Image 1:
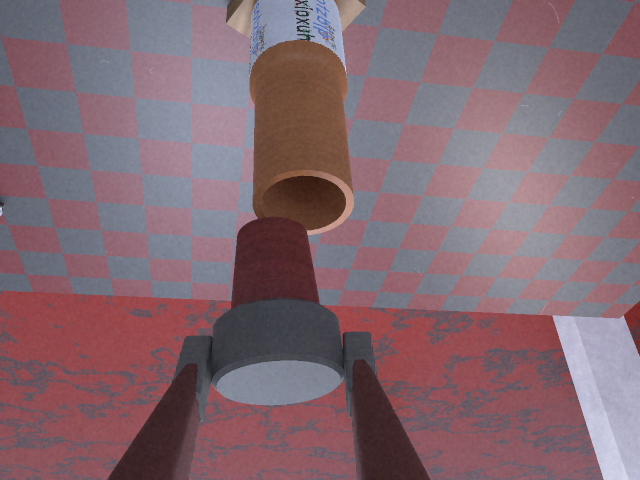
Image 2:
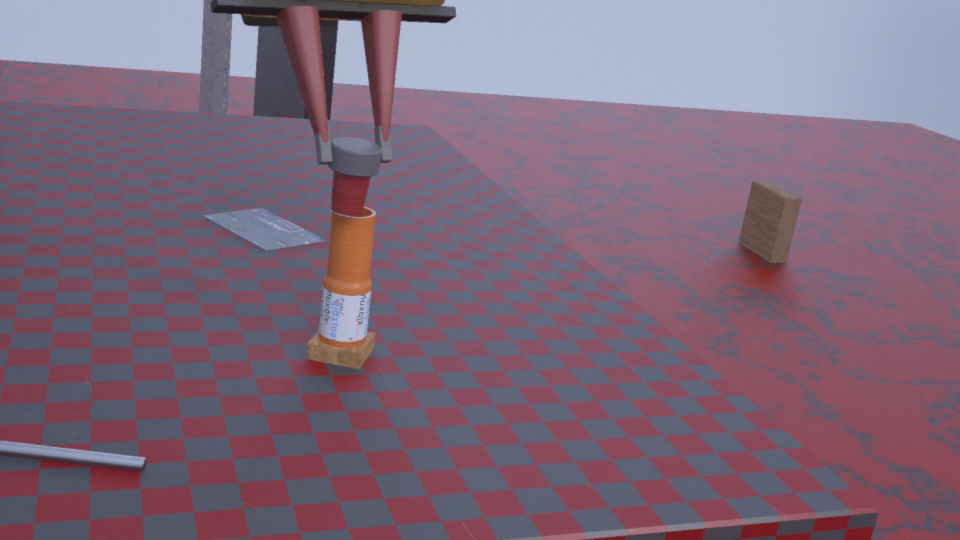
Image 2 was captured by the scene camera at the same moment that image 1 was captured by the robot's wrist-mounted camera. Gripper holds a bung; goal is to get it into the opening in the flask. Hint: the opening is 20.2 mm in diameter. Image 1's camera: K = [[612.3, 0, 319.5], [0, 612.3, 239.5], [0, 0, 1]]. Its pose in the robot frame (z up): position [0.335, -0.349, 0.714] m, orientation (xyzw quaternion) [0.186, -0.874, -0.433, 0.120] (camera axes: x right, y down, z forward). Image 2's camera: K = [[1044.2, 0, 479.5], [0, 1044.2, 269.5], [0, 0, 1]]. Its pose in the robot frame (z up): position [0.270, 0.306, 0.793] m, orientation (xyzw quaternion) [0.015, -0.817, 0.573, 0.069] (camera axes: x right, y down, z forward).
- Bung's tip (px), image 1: x=272, y=237
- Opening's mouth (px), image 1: x=303, y=204
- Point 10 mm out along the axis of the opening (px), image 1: x=304, y=238
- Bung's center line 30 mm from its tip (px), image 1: x=277, y=352
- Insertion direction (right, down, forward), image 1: [-0.05, -0.80, 0.60]
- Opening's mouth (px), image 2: x=354, y=211
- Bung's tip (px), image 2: x=346, y=210
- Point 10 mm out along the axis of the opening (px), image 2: x=355, y=193
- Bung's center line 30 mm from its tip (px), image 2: x=354, y=157
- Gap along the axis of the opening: 3.3 mm
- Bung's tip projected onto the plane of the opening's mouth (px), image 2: x=346, y=216
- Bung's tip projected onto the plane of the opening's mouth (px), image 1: x=272, y=226
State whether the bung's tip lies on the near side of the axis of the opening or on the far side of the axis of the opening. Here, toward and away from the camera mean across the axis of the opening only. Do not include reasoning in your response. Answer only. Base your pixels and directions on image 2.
Near side
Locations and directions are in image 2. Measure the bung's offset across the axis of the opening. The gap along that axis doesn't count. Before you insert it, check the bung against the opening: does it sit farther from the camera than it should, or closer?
Closer
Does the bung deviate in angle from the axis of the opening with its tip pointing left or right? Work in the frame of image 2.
Left
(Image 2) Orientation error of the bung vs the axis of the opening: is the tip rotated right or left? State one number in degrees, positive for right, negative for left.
-3
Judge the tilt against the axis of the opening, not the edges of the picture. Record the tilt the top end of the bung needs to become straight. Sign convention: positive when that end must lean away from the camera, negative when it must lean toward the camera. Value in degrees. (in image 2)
2°
